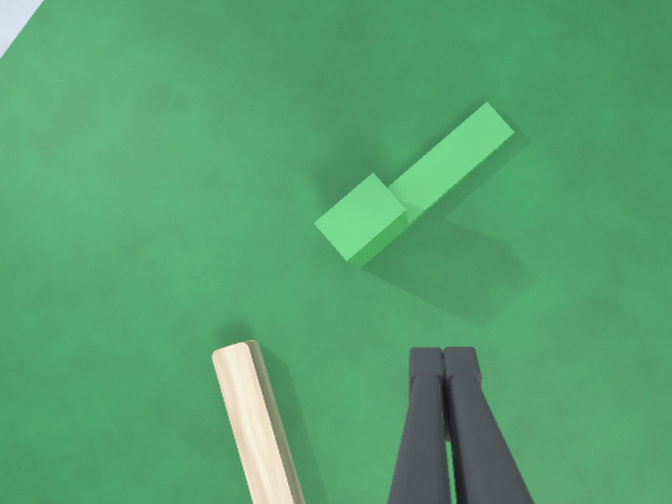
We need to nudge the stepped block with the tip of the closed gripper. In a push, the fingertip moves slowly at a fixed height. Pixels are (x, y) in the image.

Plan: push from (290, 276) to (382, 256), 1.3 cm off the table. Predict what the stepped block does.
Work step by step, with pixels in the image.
In the image, it goes mostly right.
The center of mass is at (388, 208).
The push's line passes below the center of mass.
Pushing right, below the center of mass, turns it counterclockwise.
Answer: It slides, and turns counterclockwise by about 20° (seen from above).
